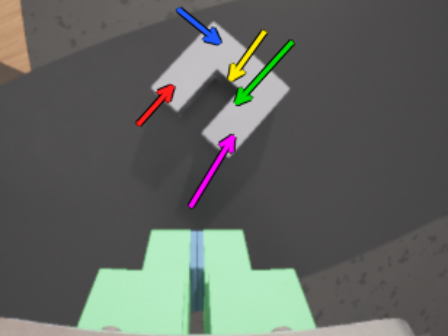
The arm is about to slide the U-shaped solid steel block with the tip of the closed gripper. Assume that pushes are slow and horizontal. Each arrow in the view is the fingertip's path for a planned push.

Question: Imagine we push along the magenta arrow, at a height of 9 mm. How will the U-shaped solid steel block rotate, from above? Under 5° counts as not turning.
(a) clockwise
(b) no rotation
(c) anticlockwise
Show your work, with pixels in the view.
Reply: The push goes from (191, 205) to (232, 137).
In the view, it goes mostly up.
The center of mass is at (222, 88).
The push's line passes right of the center of mass.
Pushing up, right of the center of mass, turns it counterclockwise.
Answer: c
